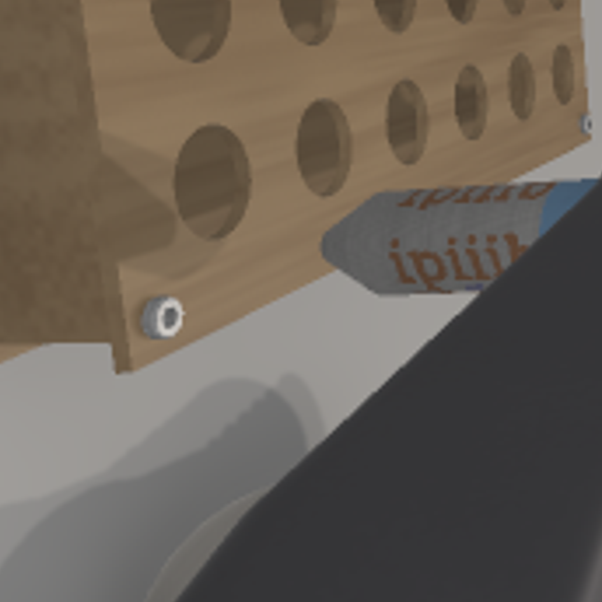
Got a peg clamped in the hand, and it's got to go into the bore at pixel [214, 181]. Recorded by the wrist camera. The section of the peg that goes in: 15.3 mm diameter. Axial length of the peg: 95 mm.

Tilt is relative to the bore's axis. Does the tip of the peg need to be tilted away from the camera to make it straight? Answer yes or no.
no

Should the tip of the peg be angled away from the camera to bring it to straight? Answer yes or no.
no

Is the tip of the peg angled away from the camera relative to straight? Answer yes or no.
yes

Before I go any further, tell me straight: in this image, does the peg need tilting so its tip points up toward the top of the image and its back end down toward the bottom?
Yes

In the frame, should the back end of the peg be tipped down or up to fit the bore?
down

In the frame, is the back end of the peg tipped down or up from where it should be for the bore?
up

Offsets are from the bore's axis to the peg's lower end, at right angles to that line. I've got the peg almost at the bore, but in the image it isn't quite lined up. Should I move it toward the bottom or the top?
top

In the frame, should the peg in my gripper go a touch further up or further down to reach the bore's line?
up

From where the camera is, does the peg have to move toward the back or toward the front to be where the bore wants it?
front

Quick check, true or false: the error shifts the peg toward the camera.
False
